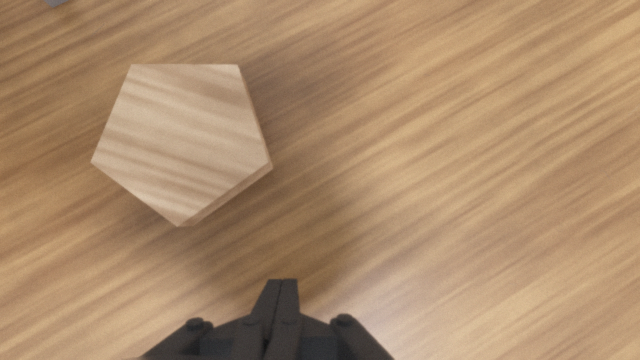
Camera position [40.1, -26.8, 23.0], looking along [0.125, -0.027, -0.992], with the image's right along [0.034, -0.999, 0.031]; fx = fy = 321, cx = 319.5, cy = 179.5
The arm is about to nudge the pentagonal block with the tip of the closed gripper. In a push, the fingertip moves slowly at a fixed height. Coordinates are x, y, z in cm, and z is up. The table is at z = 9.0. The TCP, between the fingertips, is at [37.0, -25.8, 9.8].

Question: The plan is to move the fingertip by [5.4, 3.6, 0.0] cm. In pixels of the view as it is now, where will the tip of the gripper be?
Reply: [201, 160]

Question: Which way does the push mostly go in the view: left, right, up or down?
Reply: up

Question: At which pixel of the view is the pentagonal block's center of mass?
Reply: [189, 139]

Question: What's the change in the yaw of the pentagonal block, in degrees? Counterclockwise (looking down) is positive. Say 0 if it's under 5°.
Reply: 0
